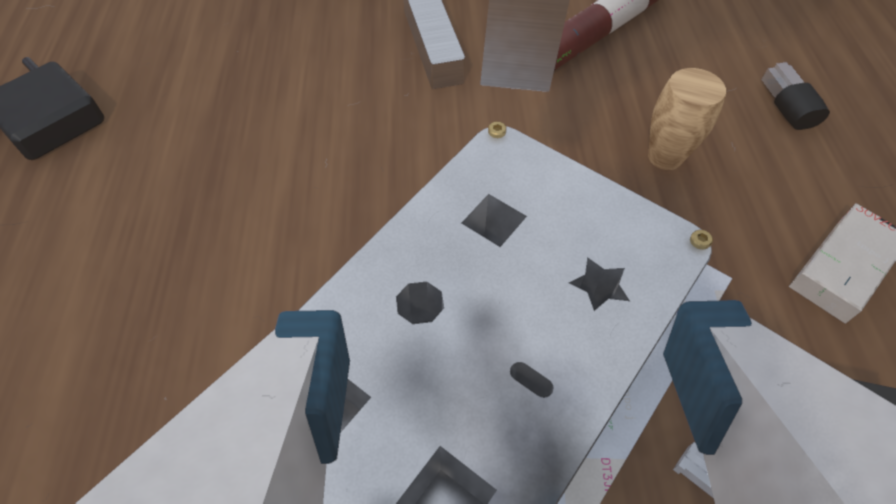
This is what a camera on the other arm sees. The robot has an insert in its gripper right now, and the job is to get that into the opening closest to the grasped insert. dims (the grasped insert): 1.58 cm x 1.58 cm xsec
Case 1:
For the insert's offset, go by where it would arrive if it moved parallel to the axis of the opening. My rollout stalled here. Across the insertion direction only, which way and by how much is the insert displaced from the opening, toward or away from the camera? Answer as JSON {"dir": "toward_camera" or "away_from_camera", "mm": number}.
{"dir": "toward_camera", "mm": 4.2}
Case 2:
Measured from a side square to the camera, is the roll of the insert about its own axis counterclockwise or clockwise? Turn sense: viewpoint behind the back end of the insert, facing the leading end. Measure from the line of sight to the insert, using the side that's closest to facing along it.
counterclockwise
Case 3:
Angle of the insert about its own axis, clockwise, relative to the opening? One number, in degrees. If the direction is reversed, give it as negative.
-31.6
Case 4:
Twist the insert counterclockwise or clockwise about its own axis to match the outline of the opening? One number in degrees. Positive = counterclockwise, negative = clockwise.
-31.6
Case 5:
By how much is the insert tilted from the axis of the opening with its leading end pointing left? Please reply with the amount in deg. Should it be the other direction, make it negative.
1.7
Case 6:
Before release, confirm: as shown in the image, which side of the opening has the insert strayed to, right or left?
Right
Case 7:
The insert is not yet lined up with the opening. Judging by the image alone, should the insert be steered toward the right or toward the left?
Toward the left
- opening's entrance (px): (494, 219)
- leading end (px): (515, 68)
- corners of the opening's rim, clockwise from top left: (488, 193), (527, 216), (500, 247), (460, 223)
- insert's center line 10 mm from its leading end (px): (521, 31)
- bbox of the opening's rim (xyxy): [460, 193, 527, 247]
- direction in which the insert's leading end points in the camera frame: [-0.04, 0.57, 0.82]
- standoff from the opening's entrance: 0.0662 m
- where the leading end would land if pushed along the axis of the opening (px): (495, 230)
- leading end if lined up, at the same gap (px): (513, 56)
